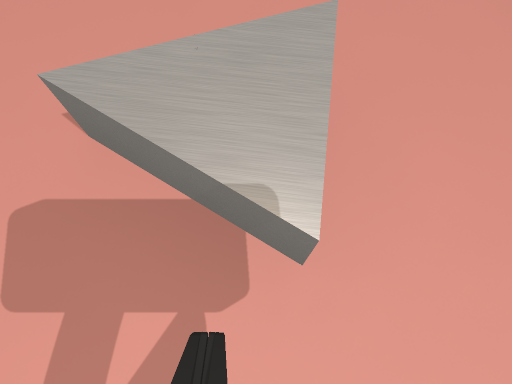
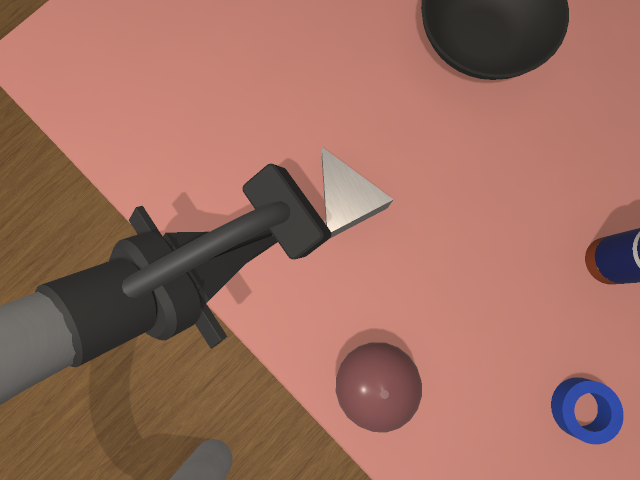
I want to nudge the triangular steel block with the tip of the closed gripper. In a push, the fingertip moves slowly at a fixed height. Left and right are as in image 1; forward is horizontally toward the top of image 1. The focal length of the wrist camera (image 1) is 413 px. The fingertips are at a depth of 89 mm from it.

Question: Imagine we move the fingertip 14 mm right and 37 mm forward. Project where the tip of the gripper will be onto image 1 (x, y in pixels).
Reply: (273, 175)

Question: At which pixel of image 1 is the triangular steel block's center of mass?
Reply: (233, 128)

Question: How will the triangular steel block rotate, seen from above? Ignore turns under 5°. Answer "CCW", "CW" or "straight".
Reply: CCW

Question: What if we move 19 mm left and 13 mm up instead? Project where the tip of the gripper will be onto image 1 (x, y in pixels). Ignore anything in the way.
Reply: (96, 338)

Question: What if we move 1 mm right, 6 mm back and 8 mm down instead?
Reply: (214, 367)
